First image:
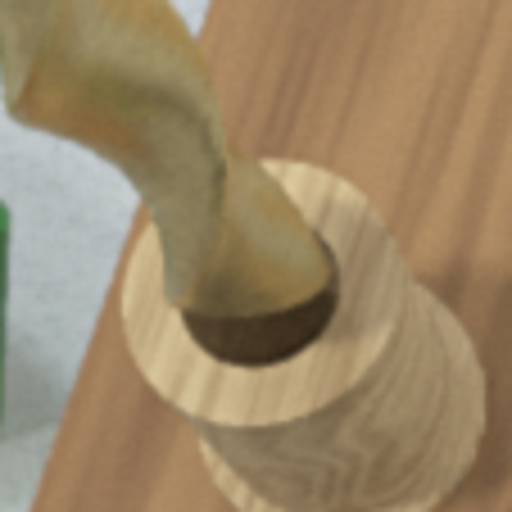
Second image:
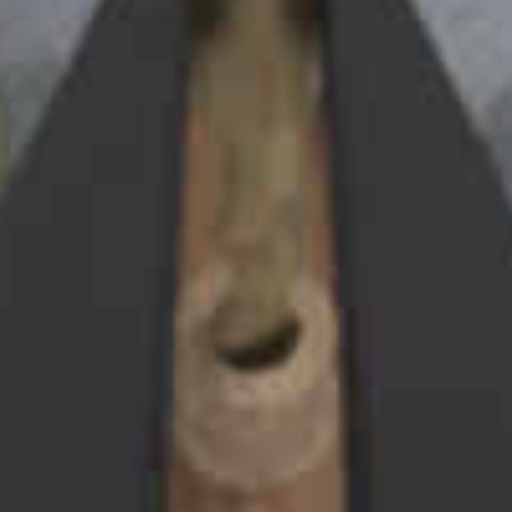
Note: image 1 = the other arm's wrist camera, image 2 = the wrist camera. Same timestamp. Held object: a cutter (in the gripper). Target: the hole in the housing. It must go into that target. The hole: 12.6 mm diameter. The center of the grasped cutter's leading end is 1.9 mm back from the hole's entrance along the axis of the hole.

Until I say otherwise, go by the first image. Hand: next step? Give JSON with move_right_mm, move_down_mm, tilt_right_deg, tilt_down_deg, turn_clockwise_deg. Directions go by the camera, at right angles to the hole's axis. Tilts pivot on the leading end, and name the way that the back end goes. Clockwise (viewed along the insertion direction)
{"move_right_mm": 0.1, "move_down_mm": -0.2, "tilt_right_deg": 0, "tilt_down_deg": 0, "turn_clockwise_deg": 0}
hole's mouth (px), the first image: (258, 289)
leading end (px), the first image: (250, 282)
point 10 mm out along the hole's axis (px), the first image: (221, 237)
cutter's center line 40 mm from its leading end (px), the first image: (61, 21)
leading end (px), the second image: (253, 322)
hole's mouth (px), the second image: (253, 330)
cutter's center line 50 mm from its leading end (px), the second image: (255, 120)
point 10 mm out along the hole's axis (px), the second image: (253, 297)
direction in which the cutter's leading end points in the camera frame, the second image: [0.00, 0.60, 0.80]
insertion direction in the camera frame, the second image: [0.00, 0.60, 0.80]
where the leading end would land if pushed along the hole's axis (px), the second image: (253, 328)
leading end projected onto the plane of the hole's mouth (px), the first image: (257, 292)
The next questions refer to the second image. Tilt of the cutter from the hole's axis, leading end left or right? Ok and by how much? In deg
left, 0.2°
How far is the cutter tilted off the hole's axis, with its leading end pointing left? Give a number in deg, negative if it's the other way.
0.2
